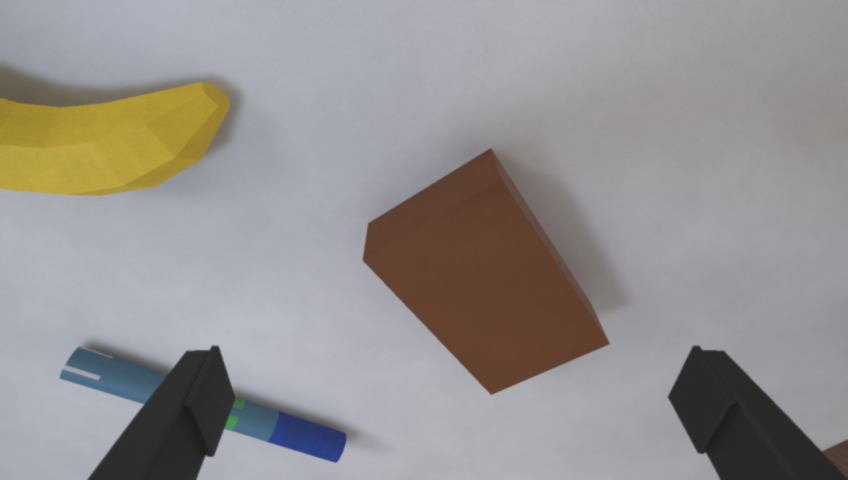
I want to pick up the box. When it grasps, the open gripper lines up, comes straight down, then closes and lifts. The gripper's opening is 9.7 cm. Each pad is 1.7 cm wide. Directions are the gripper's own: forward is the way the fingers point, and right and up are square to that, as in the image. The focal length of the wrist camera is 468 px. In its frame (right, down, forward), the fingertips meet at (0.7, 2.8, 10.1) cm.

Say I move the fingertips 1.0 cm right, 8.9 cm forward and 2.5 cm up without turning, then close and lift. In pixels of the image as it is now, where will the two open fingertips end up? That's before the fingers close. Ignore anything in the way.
(326, 113) and (608, 117)

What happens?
The fingers miss it, and close on air.

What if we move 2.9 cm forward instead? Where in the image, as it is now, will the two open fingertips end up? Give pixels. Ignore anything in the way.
(264, 284) and (628, 285)

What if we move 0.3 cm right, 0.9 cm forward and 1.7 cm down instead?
(268, 389) and (652, 388)

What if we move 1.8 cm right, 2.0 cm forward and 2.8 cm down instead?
(337, 383) and (676, 382)
